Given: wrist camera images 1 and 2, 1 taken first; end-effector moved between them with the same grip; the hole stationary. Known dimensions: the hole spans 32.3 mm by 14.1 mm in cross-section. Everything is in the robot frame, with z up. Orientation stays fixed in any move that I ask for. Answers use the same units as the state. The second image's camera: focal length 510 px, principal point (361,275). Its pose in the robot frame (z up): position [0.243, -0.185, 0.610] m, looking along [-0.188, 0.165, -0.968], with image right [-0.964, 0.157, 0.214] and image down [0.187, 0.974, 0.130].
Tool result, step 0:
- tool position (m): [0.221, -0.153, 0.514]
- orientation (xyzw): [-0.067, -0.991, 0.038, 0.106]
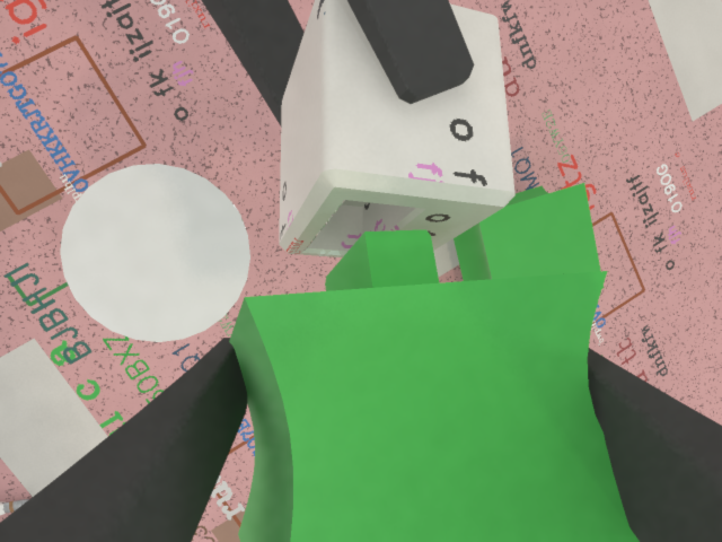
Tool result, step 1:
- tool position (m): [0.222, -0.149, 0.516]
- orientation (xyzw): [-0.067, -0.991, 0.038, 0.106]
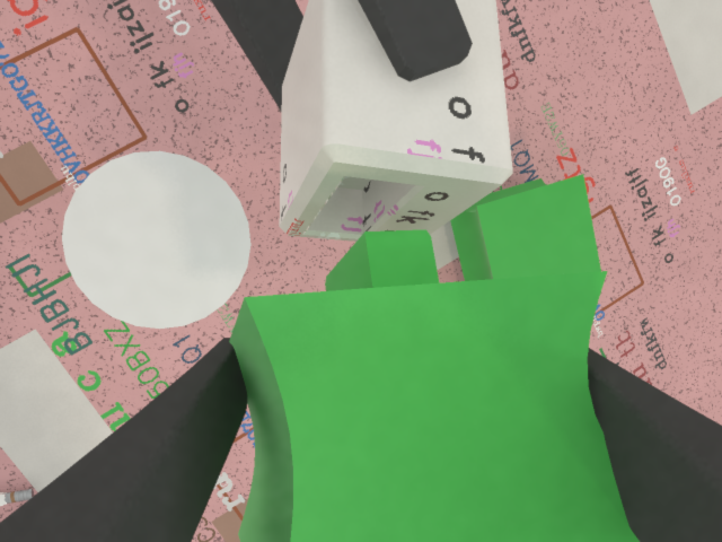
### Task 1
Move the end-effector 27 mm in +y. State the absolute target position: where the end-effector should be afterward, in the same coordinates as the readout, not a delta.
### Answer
[0.222, -0.122, 0.516]
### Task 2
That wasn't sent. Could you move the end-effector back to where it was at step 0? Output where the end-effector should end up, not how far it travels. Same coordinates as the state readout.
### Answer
[0.221, -0.153, 0.514]
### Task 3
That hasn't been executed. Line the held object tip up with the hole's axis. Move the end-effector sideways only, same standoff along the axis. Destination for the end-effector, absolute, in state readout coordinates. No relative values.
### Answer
[0.223, -0.146, 0.509]
